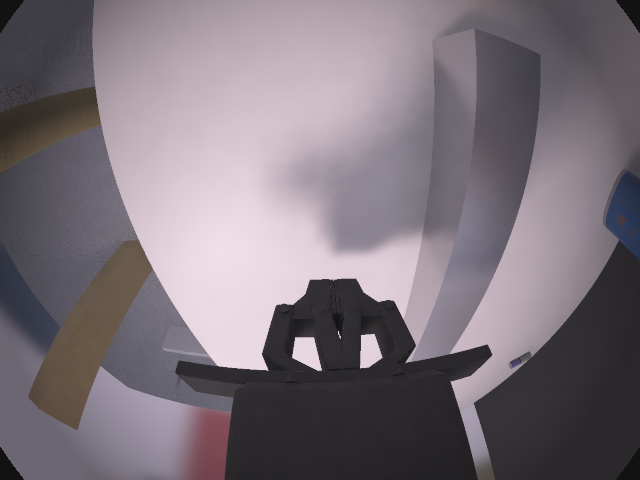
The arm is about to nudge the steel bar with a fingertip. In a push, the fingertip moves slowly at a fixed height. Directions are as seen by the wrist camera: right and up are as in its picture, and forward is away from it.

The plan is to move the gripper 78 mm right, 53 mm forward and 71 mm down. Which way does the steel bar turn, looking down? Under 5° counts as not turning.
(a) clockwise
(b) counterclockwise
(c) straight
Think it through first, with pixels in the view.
The push goes from (332, 289) to (422, 354).
In the view, it goes mostly right.
The center of mass is at (456, 262). Projected to the push's height, it's at (460, 267).
The push's line passes below the center of mass.
Pushing right, below the center of mass, turns it counterclockwise.
Answer: b

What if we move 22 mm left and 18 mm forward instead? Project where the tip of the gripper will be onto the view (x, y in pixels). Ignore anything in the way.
(292, 282)

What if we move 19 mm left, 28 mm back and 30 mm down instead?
(289, 372)
